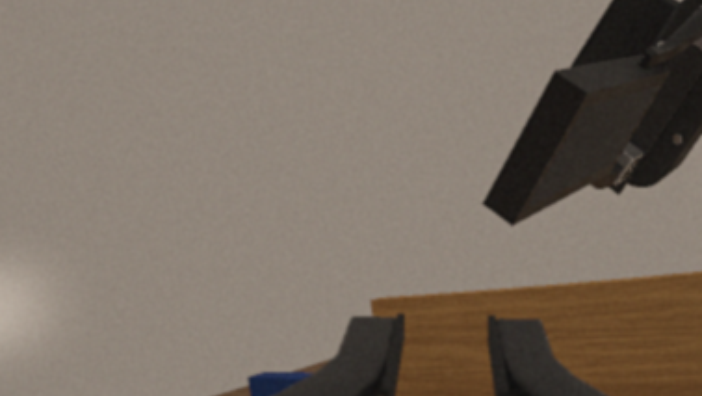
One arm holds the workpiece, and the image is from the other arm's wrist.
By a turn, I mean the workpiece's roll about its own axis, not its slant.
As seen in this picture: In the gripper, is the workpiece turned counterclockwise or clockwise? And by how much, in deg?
counterclockwise, 3°
